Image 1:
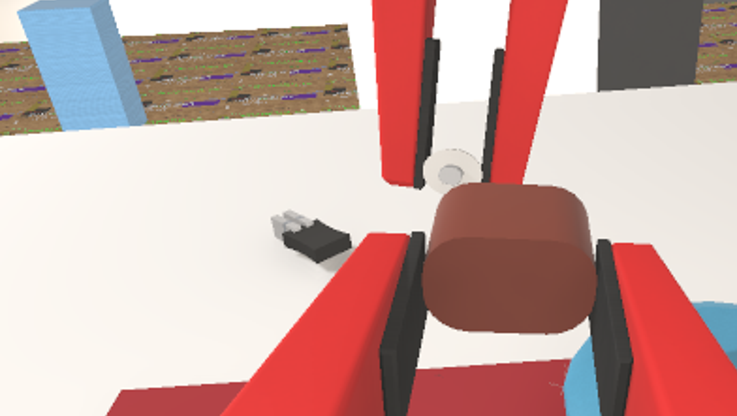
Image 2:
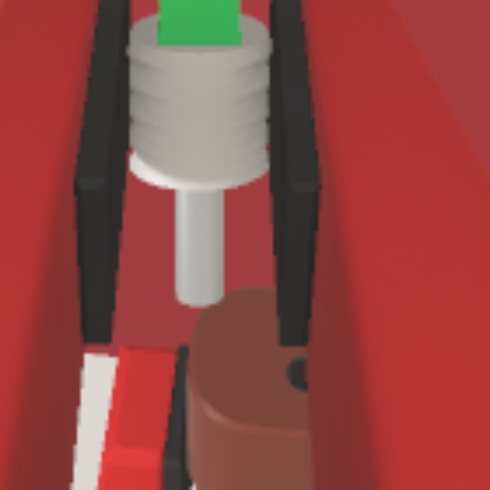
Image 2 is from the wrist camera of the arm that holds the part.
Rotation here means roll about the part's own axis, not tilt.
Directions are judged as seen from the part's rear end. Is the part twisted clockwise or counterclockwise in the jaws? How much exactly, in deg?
counterclockwise, 1°

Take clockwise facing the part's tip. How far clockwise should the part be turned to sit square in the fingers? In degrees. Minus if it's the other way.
-1
